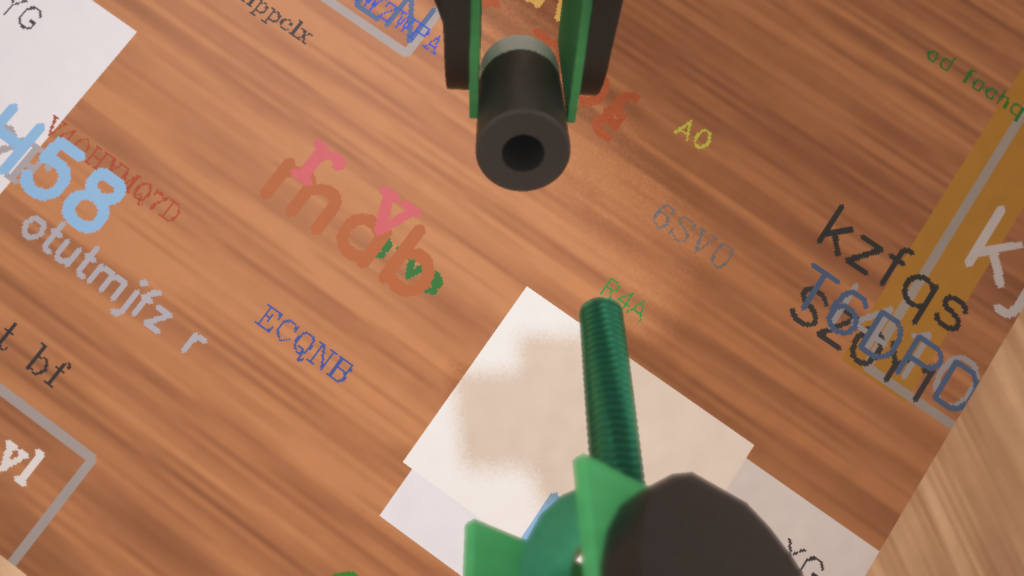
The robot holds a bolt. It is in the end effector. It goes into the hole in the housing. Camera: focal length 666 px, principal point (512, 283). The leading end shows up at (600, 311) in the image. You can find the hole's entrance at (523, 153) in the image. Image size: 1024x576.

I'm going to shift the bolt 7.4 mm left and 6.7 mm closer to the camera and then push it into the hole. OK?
No. Swing the bolt's back end 2° right, pivoting on its leading end. Then make that move, and slide it straight in.
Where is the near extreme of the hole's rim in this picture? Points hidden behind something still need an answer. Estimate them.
(520, 134)
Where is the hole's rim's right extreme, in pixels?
(544, 151)
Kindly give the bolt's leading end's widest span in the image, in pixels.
43 px
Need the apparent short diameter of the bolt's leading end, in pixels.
29 px
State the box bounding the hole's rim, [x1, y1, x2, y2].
[501, 134, 544, 171]
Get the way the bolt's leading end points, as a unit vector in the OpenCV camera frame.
[0.02, -0.69, 0.72]
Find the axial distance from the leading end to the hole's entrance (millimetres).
24.4 mm
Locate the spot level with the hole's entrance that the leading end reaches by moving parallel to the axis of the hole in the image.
(581, 188)
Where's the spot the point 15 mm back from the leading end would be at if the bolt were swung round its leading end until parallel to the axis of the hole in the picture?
(618, 420)
